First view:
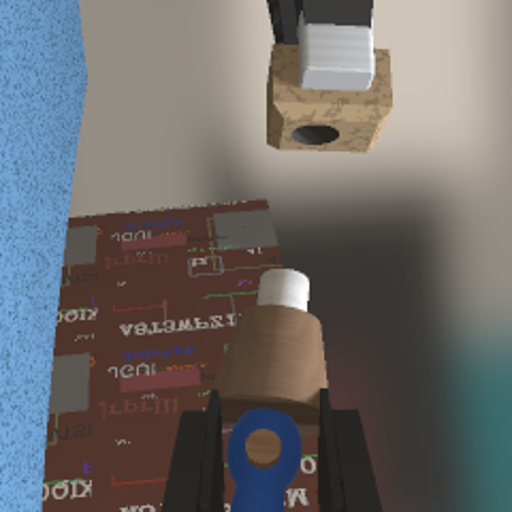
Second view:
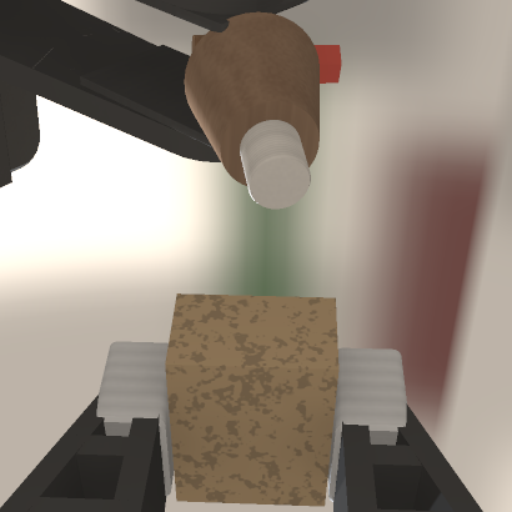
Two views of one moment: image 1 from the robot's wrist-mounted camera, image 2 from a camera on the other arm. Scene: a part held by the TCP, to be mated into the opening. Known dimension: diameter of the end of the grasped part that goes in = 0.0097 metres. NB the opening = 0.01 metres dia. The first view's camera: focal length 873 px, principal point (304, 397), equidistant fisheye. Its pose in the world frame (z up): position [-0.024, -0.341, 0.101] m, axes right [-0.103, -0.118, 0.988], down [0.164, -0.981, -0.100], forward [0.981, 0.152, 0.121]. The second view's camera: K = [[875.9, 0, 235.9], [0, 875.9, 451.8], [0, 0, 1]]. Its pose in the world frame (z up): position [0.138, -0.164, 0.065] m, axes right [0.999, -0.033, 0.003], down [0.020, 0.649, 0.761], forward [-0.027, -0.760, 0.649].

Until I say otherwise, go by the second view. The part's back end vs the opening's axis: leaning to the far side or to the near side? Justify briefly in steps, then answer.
Tip at (279, 184)
30 mm back along its center line: (251, 75)
If it were straight, that would be at (282, 97)
The difference has a component of 22.6 px to the near side
At about 5.72 px/mm, that's 22.6 / 5.72 = 4.0 mm
Its back end leans asin(4.0 / 30) = 8° that way, so its tip points to the far side
Answer: Near side
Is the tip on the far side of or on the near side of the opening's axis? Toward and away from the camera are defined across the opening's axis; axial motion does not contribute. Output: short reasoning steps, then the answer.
The second view: tip at (279, 184), opening at (251, 342)
The first view: tip at (285, 279), opening at (315, 134)
Let g be the gap along the axis, d the offset away from the second view's camera, and s the offset to the right in the second view
s ≈ 2.9 mm
In the second view it looks 24.0 mm out along the axis: 0.63 g - 0.78 d + 0.02 s = 24.0
In the first view it looks 28.3 mm out along the axis: 0.9 g + 0.04 d + 0.43 s = 28.3
Solving: g = 30.3 mm, d = -6.2 mm
Answer: Near side
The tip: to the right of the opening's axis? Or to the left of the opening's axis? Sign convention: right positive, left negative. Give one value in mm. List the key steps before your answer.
Tip at (279, 184), opening at (251, 342)
Gap along the axis ≈ 30.3 mm
Pushed straight in, it lands at (275, 304)
Its miss has a component of 22.1 px right
Scale that way ≈ 7.65 px/mm
Offset = 22.1 / 7.65 = 2.9 mm
Answer: 2.9
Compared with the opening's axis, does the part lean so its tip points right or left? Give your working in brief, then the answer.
Tip at (279, 184)
30 mm back along its center line: (251, 75)
If it were straight, that would be at (282, 97)
The difference has a component of 32.5 px left
At about 5.75 px/mm, that's 32.5 / 5.75 = 5.7 mm
Its back end leans asin(5.7 / 30) = 11° that way, so its tip points right
Answer: Right
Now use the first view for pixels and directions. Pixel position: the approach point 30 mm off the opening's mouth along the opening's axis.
(318, 274)
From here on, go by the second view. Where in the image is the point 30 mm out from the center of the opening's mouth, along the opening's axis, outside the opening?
(259, 221)
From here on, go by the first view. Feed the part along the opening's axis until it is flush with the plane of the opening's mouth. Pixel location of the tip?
(283, 140)
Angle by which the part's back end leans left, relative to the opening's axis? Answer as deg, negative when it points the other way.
7
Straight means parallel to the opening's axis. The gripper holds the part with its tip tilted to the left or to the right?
The tip is tilted to the right.
